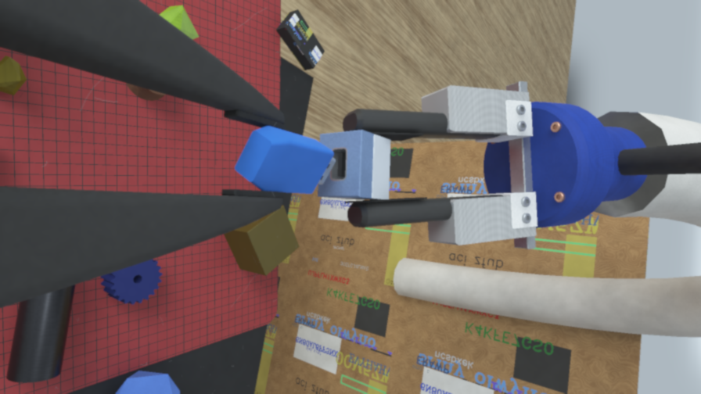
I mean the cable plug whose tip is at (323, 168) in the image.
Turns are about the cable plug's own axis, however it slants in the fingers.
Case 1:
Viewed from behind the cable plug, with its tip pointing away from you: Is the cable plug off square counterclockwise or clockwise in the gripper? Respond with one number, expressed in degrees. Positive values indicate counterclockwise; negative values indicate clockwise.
-32
